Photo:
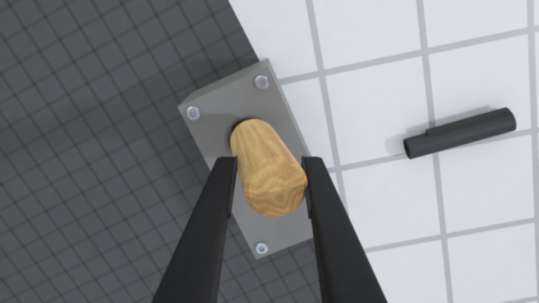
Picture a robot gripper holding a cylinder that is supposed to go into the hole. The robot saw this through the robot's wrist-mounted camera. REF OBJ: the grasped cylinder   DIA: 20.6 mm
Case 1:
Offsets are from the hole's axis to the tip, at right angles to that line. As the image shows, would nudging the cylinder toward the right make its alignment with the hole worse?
Yes
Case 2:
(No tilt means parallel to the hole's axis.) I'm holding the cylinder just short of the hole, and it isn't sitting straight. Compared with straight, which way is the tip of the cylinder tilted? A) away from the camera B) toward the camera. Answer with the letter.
A
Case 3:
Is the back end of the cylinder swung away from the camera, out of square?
No
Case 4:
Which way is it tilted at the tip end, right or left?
left
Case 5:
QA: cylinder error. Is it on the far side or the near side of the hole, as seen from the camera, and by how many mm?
Near side, 3.4 mm
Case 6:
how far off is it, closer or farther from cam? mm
closer, 3.4 mm
